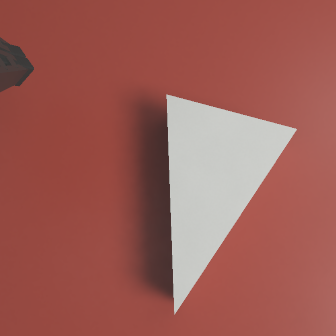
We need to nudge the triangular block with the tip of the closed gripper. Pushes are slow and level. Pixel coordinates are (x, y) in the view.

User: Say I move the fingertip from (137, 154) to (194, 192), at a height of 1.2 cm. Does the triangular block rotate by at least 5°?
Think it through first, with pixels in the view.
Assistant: In the view, it goes mostly right.
The center of mass is at (213, 180).
The push's line passes below the center of mass.
Pushing right, below the center of mass, turns it counterclockwise.
Answer: Yes
